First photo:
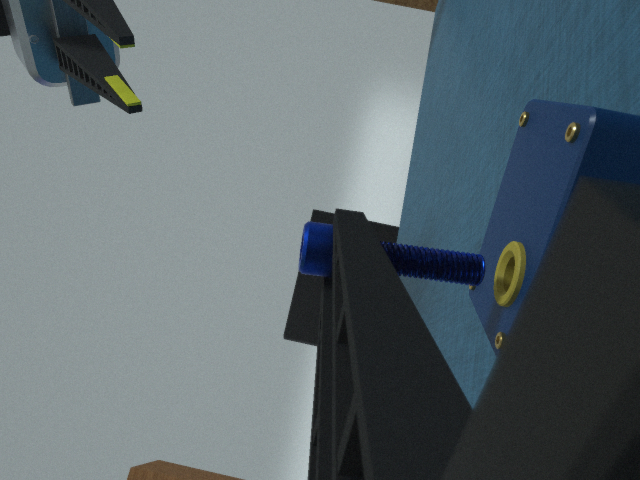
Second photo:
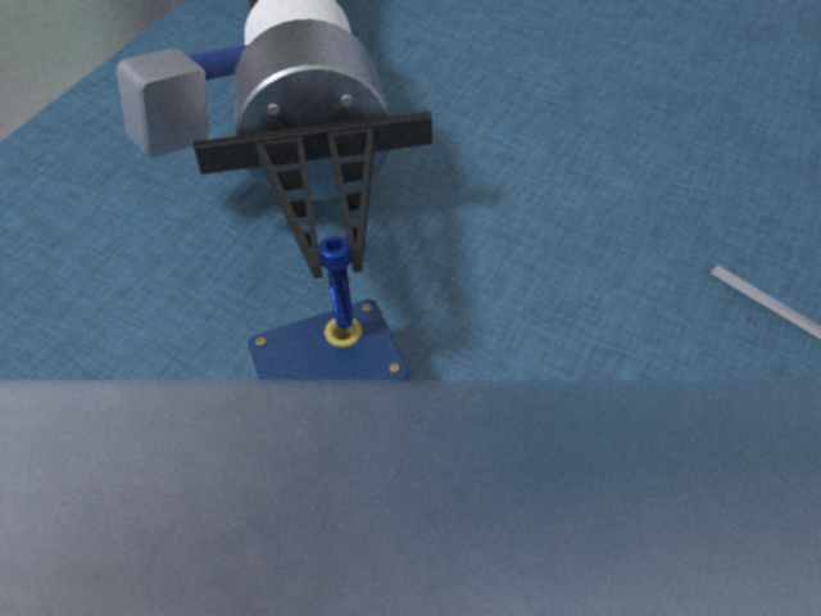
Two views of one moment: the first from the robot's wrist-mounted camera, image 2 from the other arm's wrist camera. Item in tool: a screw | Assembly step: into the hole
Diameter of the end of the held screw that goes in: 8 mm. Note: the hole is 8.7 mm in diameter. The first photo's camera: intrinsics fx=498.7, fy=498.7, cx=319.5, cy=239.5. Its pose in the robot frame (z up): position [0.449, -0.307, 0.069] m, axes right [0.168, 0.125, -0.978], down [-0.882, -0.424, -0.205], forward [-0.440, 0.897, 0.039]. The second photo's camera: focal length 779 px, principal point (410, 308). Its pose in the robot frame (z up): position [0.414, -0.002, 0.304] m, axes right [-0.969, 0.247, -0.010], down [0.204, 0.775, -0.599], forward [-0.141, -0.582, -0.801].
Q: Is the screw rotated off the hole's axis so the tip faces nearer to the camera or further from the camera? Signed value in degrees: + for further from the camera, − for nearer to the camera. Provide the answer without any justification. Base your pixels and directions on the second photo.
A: -8.5
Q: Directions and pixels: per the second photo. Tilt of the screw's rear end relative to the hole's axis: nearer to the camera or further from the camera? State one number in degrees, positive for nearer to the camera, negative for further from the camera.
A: -8.5
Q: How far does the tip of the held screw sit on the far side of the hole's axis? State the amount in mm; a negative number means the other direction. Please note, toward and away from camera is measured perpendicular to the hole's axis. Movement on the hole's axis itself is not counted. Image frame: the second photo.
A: -0.5
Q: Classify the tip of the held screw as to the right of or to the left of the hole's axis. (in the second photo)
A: Right
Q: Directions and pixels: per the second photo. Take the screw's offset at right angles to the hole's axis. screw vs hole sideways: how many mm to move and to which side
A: 1.0 mm, left
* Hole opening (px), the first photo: (505, 273)
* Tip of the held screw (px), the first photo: (478, 270)
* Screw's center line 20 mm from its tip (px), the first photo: (398, 259)
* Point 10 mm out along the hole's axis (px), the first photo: (463, 264)
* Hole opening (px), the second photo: (343, 330)
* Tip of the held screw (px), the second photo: (344, 322)
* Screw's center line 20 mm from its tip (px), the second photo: (339, 288)
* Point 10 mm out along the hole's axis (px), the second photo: (341, 316)
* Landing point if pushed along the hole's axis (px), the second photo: (345, 330)
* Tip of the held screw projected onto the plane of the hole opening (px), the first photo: (503, 275)
